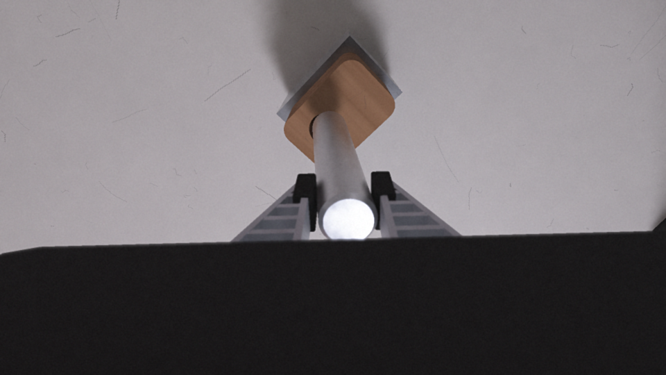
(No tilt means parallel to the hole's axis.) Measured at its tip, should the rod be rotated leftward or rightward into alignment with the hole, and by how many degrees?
Rightward, 4°
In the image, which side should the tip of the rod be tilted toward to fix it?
Right
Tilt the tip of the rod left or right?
Right
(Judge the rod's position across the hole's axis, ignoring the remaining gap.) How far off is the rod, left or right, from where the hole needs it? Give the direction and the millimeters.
2.2 mm right
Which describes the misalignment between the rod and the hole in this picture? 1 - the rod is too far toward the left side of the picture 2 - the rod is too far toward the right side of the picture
2
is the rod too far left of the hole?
no
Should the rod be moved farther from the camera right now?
Yes
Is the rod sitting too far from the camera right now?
No
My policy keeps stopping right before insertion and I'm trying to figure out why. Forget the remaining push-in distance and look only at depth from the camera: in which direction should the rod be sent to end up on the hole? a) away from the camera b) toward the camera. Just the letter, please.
a
